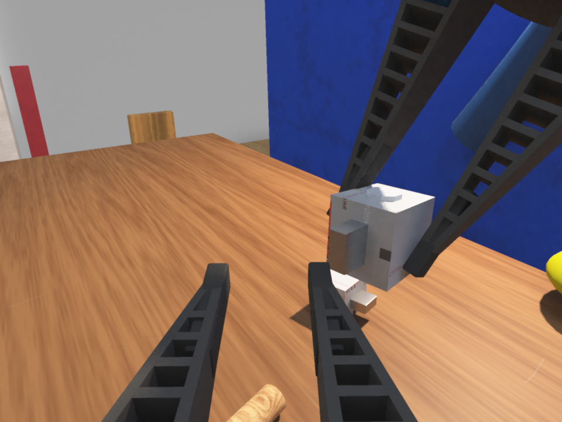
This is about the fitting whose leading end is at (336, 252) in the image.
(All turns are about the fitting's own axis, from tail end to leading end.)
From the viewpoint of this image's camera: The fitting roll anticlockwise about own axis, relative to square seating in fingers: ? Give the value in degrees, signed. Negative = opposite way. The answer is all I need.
+17
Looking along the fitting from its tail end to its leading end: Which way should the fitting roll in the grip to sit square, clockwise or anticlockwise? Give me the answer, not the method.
Anticlockwise
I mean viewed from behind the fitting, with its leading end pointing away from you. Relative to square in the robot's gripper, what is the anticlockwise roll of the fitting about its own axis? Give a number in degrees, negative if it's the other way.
-17
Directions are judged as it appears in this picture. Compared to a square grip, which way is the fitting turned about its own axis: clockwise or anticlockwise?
Anticlockwise
